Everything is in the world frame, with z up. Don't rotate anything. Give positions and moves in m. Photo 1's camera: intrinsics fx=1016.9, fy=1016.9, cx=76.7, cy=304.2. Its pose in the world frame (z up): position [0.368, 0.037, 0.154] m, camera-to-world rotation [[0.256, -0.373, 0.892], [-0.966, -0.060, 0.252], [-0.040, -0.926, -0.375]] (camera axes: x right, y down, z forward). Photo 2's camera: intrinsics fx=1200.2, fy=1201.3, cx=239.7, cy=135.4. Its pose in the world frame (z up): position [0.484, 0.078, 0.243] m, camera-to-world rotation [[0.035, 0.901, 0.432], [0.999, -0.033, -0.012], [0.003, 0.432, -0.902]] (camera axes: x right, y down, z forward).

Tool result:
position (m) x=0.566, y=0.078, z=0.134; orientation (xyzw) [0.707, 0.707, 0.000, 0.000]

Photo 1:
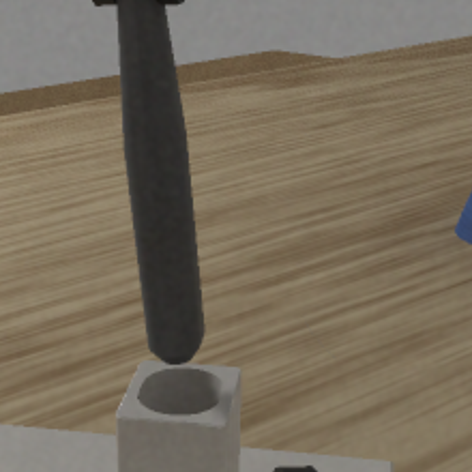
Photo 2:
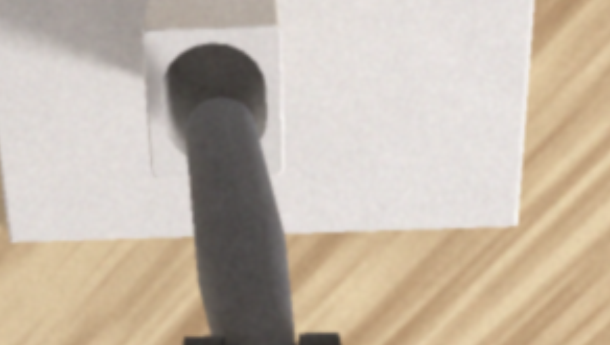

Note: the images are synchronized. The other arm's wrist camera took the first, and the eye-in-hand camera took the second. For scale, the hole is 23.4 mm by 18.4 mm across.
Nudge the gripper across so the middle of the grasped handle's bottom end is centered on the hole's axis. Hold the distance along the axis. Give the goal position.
x=0.563, y=0.077, z=0.134
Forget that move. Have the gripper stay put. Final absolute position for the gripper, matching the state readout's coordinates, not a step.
x=0.566, y=0.078, z=0.134
